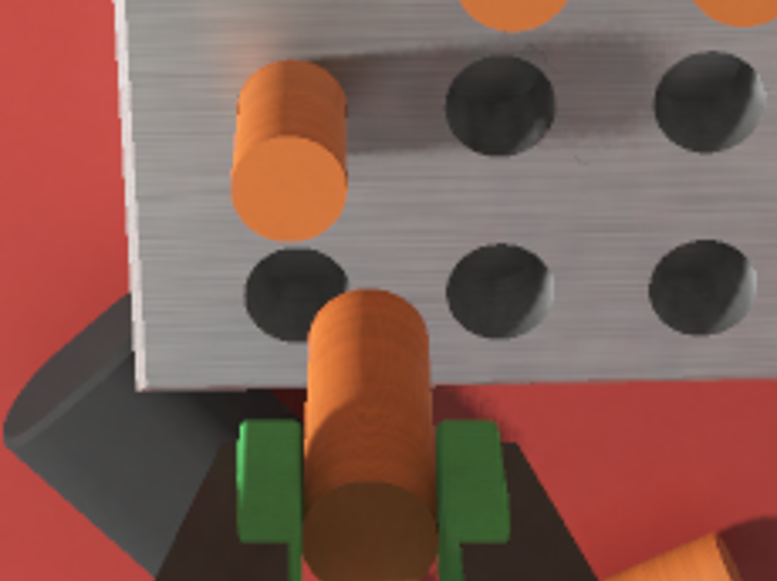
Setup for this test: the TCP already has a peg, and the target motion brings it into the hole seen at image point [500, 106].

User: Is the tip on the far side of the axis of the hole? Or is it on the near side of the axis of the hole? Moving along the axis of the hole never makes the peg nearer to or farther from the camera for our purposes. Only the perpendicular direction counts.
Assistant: far side
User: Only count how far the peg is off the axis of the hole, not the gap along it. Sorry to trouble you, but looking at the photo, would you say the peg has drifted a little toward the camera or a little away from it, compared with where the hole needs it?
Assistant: away
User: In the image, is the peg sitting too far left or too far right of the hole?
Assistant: Left
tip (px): x=368, y=341
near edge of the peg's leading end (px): x=363, y=288
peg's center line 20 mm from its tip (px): x=369, y=452
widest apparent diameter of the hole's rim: 111 px
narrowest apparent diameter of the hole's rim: 101 px
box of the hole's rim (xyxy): [445, 55, 555, 156]
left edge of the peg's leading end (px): x=309, y=346
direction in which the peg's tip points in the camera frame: [0.02, -0.34, 0.94]
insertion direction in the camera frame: [0.01, -0.34, 0.94]
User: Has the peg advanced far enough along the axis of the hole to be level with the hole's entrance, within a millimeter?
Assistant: no
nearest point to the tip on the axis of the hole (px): x=521, y=233
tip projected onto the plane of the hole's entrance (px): x=365, y=205
